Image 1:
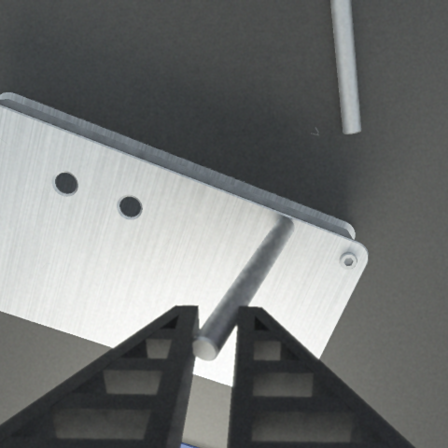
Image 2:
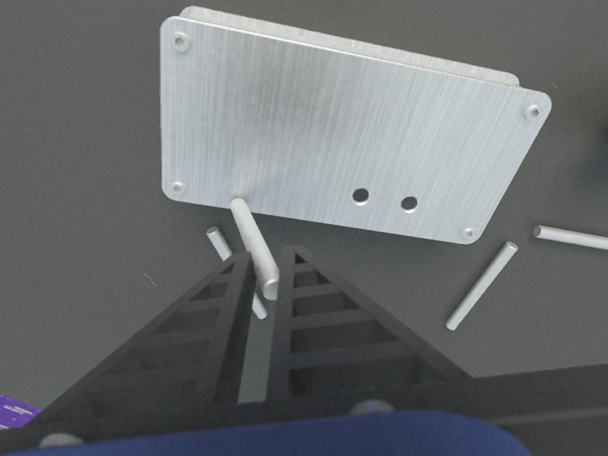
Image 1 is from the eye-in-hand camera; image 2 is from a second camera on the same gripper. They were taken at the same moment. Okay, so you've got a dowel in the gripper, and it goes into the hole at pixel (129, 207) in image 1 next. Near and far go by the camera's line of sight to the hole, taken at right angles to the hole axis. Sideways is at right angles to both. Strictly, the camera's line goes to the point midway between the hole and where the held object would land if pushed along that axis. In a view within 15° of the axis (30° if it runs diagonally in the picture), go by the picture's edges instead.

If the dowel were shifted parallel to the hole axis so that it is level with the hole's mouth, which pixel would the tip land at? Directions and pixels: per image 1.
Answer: (285, 225)
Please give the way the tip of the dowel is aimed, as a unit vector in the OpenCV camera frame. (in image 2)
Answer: [-0.29, -0.38, 0.88]
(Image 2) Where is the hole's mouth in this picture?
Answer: (361, 196)
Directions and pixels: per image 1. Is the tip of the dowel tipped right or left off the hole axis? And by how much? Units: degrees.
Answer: right, 13°
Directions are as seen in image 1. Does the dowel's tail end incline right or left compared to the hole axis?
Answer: left
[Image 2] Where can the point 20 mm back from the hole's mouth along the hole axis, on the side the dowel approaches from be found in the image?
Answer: (370, 232)
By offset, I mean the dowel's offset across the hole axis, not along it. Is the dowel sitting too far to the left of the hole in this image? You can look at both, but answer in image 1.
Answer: No
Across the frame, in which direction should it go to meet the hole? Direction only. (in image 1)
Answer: left
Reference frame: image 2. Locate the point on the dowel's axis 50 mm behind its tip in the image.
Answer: (271, 283)
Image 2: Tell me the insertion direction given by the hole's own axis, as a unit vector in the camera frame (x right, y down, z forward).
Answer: [-0.02, -0.58, 0.82]
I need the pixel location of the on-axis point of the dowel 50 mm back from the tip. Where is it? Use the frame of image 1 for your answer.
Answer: (210, 339)
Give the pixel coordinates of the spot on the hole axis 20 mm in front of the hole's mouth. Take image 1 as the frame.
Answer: (106, 229)
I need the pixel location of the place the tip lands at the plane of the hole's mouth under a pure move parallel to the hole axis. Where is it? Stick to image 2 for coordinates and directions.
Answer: (238, 204)
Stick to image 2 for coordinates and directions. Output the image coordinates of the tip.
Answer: (238, 205)
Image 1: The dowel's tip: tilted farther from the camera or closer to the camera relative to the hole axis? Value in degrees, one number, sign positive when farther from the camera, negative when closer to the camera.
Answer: -15
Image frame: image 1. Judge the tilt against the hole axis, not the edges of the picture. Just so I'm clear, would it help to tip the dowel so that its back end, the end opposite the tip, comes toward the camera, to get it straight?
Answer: Yes
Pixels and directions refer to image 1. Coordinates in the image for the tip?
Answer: (285, 226)
